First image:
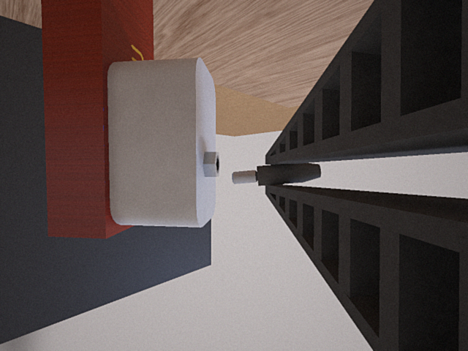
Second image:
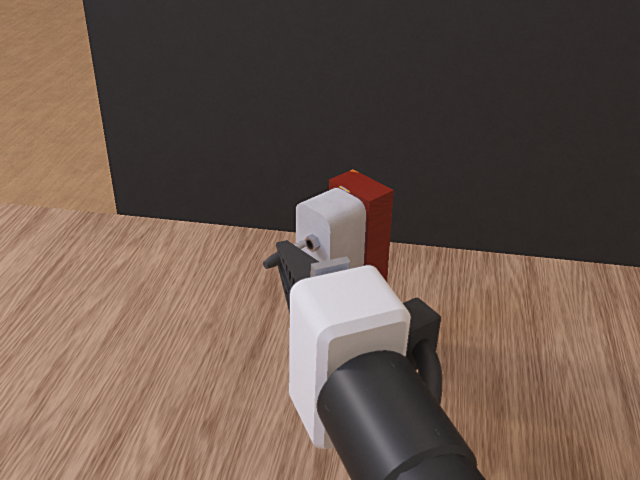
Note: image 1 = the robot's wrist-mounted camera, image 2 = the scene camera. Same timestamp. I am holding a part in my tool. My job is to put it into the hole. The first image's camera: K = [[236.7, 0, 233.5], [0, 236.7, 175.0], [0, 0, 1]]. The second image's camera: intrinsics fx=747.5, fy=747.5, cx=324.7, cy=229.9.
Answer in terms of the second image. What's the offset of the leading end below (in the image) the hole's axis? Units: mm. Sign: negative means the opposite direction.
-2.6

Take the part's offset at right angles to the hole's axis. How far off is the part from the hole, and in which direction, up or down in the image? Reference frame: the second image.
2.6 mm up

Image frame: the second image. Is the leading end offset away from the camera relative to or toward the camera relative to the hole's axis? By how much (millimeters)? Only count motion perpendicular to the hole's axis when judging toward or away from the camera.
Toward, 6.2 mm

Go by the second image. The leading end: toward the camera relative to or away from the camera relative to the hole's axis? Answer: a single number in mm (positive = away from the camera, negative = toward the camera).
-6.2

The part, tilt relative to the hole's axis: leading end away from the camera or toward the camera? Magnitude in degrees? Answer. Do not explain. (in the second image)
Toward, 3.4°

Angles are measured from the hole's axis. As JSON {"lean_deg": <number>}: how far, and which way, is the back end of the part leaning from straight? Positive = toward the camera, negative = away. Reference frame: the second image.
{"lean_deg": -3.4}
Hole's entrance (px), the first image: (217, 164)
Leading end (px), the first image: (232, 178)
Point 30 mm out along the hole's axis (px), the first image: (285, 164)
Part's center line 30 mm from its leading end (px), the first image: (302, 172)
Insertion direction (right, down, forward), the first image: [-0.99, -0.01, 0.12]
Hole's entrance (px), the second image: (309, 244)
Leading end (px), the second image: (304, 242)
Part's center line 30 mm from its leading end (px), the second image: (273, 261)
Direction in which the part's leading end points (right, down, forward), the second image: [0.74, -0.43, 0.52]
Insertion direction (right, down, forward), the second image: [0.74, -0.35, 0.57]
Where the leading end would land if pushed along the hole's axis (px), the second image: (312, 239)
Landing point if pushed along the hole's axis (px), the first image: (216, 178)
